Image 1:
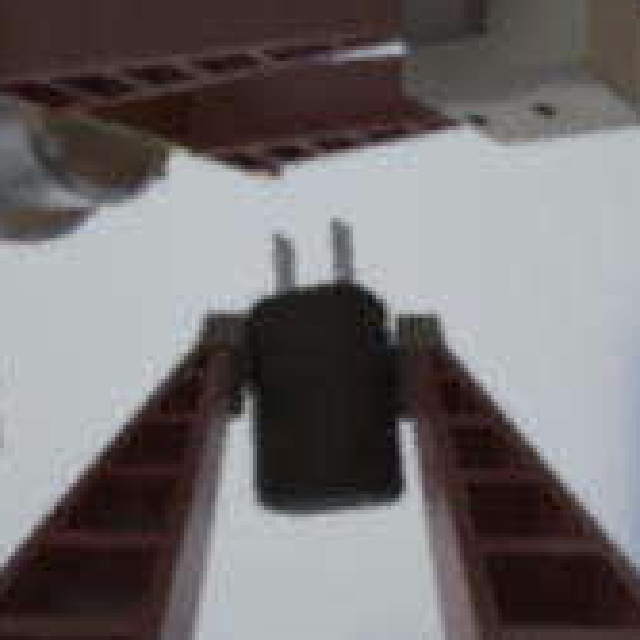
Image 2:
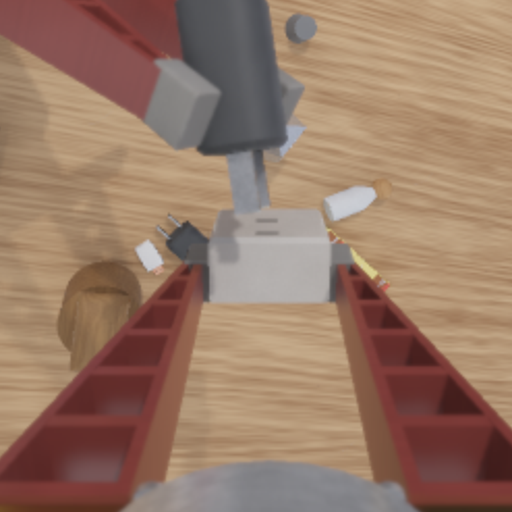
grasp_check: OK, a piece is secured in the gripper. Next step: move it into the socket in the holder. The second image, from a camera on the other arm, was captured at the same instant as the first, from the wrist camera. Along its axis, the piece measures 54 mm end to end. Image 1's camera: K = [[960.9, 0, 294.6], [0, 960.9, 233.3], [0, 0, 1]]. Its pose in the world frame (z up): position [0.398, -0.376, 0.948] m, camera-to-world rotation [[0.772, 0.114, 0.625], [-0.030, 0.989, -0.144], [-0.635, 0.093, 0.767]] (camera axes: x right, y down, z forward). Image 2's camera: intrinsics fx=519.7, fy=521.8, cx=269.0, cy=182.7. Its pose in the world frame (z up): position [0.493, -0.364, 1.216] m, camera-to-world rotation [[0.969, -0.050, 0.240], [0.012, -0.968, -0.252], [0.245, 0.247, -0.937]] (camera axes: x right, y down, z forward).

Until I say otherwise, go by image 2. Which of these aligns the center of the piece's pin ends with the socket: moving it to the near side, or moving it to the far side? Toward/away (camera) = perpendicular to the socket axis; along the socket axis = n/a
far side

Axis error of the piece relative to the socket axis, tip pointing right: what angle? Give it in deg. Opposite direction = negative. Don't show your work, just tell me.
8

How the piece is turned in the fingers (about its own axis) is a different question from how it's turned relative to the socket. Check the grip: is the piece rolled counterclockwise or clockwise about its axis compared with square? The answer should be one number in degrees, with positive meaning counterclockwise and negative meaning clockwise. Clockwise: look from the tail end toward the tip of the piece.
25

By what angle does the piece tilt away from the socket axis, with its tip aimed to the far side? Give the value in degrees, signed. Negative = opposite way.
-13

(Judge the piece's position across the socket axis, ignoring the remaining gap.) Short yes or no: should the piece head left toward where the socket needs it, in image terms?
No

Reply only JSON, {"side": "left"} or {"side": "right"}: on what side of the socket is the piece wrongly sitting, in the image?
{"side": "left"}

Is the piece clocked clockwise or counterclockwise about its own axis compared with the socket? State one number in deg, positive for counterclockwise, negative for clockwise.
-10
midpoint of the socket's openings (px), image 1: (510, 115)
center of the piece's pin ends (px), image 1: (311, 230)
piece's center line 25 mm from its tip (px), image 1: (320, 350)
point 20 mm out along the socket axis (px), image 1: (511, 224)
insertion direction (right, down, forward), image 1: [0.03, -0.99, 0.16]
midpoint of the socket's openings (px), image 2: (267, 226)
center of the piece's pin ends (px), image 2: (253, 210)
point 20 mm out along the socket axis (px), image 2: (267, 169)
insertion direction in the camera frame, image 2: [0.00, 0.97, 0.25]
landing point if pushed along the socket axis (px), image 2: (254, 278)
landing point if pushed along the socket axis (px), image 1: (314, 140)
